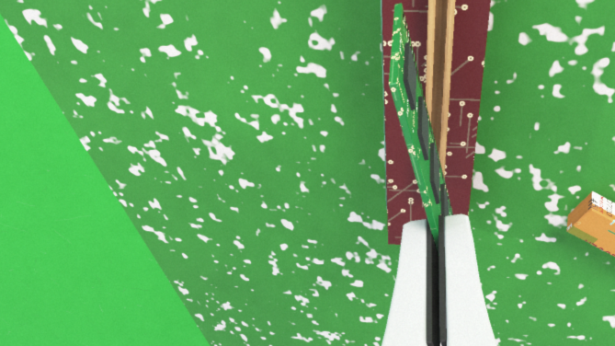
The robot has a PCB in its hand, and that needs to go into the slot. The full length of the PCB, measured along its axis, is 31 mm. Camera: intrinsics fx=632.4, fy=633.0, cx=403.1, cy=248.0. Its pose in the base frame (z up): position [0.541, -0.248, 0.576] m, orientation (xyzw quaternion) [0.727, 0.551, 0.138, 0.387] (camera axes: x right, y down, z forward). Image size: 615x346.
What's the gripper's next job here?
Roll the PCB 13 degrees clockwise, as seen from its back end. Move the PCB 0.8 cm toward the camera. Then push it straight in.

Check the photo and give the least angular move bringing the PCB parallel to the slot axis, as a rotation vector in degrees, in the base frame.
[0, -1, 0]

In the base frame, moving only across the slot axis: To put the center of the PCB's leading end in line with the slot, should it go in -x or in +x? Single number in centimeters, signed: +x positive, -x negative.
-0.7

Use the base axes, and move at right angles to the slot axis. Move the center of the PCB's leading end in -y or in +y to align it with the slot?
+y

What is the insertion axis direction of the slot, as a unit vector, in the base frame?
[-0.07, -0.17, -0.98]
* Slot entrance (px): (438, 73)
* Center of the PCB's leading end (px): (436, 159)
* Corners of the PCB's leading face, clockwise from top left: (397, 13), (404, 12), (464, 260), (459, 261)
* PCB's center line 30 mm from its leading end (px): (437, 239)
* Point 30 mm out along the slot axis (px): (438, 134)
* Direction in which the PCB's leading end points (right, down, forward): [0.03, -0.74, 0.67]
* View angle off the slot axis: 32 degrees
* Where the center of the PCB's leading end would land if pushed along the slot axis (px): (437, 95)
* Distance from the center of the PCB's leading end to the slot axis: 0.8 cm
